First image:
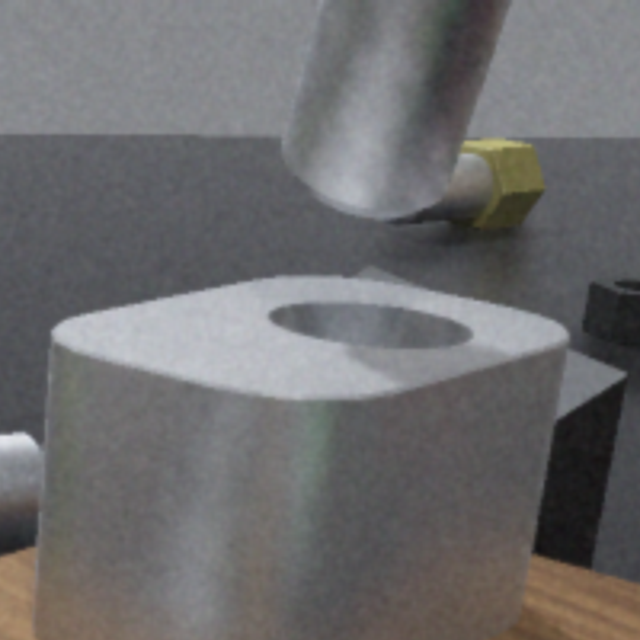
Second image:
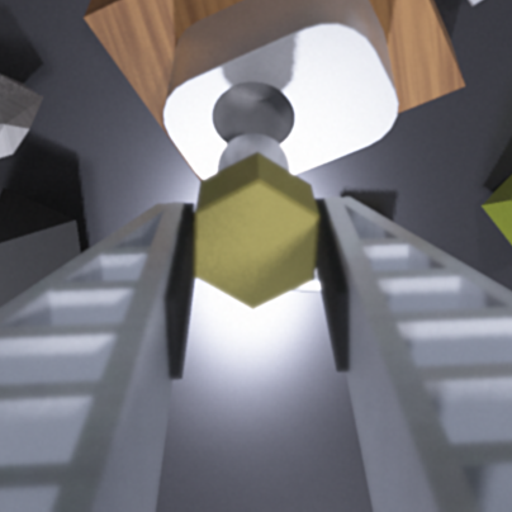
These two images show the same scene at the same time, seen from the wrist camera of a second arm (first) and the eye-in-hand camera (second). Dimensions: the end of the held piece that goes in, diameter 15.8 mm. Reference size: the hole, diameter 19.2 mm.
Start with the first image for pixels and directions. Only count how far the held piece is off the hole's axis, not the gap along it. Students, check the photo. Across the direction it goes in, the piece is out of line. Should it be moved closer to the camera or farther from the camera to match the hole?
Closer
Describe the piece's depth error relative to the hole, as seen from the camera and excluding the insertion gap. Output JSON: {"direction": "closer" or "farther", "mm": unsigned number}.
{"direction": "farther", "mm": 3.9}
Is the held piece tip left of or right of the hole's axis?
Left
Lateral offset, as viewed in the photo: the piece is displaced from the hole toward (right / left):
Left
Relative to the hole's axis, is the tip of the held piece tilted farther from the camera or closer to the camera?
Farther
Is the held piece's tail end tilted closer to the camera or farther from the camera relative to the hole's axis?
Closer
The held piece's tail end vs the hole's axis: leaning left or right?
Right
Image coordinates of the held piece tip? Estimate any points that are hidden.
[359, 182]
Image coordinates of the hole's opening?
[370, 324]
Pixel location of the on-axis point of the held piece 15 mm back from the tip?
[407, 26]
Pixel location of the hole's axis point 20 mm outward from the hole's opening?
[401, 97]
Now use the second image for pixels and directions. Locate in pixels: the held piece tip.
[253, 166]
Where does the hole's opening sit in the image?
[253, 118]
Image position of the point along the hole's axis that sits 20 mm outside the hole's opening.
[251, 172]
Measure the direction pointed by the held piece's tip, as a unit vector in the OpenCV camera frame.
[-0.06, -0.30, 0.95]
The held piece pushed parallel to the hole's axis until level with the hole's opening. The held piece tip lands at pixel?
[254, 135]
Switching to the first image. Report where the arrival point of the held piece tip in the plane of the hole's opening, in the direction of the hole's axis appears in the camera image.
[342, 313]
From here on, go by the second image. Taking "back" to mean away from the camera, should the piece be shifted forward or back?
forward
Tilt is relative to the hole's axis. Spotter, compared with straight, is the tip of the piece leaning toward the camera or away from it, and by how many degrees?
Away from the camera, 21°
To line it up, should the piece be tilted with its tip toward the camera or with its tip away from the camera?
Tilt it 21° with its tip toward the camera.
